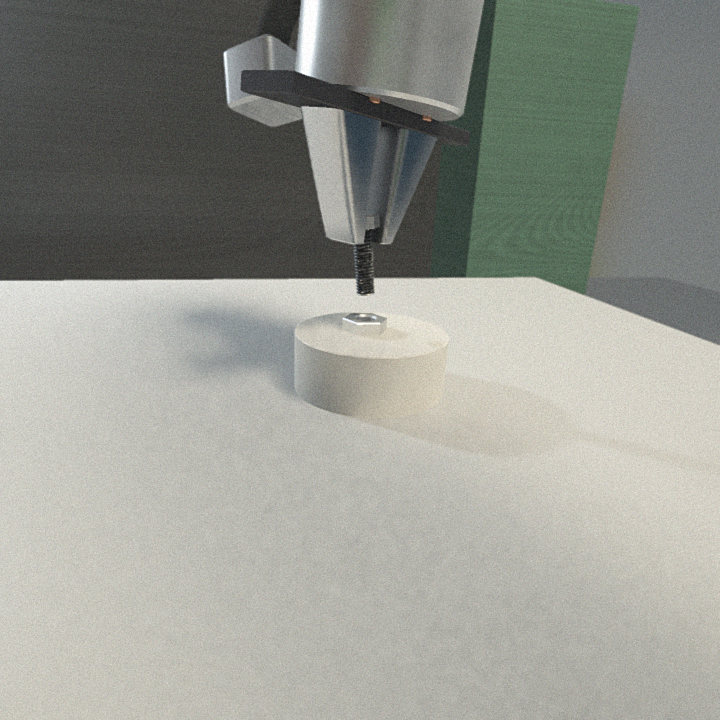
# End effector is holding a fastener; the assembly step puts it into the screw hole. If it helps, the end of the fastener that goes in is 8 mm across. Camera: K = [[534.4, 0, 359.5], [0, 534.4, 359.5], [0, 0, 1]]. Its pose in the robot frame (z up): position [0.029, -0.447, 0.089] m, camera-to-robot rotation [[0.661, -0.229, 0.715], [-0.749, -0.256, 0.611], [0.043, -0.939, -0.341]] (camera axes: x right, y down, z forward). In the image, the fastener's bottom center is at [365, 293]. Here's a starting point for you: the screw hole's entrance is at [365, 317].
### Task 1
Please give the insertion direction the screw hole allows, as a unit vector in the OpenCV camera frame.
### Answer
[-0.04, 0.94, 0.34]

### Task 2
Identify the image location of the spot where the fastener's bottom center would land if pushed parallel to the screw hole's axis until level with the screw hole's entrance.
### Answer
[364, 318]

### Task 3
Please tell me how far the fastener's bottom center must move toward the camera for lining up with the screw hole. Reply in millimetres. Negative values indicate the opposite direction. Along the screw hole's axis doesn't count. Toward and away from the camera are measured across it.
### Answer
-1.0

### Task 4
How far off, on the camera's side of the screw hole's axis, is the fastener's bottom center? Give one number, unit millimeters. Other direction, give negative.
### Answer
1.0

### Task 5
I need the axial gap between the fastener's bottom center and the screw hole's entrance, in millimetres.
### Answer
10.5 mm

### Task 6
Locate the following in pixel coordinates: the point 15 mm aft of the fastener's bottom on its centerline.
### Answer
[363, 257]

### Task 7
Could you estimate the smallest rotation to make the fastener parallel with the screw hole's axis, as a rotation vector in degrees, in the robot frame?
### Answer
[4, 5, 0]

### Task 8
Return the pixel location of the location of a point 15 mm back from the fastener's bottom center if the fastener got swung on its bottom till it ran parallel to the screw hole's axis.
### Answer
[367, 257]

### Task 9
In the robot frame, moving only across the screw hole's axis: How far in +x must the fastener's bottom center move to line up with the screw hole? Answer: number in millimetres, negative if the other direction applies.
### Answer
0.9

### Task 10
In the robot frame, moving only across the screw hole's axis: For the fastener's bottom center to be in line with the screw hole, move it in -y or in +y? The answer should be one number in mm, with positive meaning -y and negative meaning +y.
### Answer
-0.5

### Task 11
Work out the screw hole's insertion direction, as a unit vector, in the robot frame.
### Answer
[0.00, 0.00, -1.00]

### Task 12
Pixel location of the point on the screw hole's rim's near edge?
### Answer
[364, 320]

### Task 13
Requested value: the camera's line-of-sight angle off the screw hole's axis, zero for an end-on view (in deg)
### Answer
75°

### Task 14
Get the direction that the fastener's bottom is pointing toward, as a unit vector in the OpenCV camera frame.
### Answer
[0.06, 0.93, 0.36]

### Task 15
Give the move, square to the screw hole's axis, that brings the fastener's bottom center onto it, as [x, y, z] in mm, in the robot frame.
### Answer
[0.9, 0.5, 0.0]

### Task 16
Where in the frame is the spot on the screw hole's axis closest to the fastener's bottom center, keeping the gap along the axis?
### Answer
[366, 293]

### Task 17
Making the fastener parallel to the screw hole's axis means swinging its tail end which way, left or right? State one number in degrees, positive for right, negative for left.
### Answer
6

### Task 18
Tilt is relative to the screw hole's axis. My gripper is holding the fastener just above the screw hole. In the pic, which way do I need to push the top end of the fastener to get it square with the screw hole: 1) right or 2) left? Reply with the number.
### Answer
1

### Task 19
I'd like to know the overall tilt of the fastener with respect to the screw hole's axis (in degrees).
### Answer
6°
